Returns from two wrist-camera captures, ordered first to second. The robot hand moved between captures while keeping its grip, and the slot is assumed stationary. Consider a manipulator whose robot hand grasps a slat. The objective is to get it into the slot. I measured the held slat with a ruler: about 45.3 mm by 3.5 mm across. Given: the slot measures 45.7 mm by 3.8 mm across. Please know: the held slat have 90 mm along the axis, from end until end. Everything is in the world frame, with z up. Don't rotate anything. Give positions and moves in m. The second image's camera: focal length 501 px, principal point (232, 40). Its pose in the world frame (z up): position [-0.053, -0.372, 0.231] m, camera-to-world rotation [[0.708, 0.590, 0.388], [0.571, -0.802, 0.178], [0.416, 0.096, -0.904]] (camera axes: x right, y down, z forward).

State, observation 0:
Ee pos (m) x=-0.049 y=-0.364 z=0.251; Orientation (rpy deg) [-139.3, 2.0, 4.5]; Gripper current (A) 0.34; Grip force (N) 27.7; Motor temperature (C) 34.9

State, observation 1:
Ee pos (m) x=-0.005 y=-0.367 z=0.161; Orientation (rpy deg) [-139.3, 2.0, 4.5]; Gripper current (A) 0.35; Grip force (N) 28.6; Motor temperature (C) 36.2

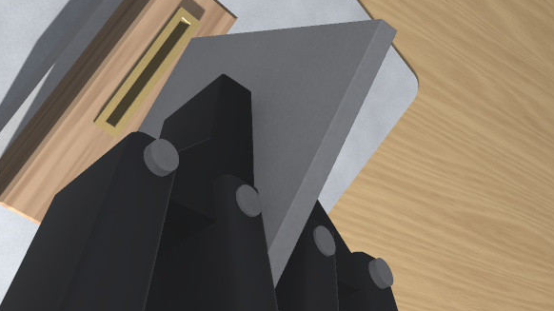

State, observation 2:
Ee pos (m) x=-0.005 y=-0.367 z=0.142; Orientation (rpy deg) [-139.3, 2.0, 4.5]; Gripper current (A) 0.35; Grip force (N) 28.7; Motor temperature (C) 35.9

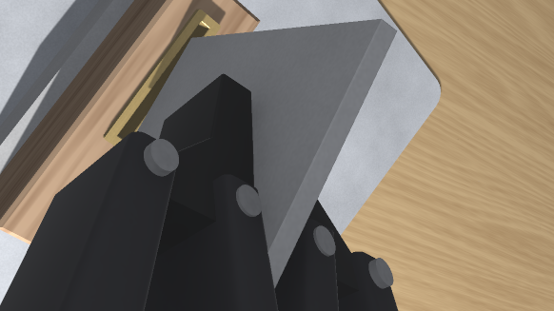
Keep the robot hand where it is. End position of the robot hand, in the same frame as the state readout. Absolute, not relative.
x=-0.005 y=-0.367 z=0.142
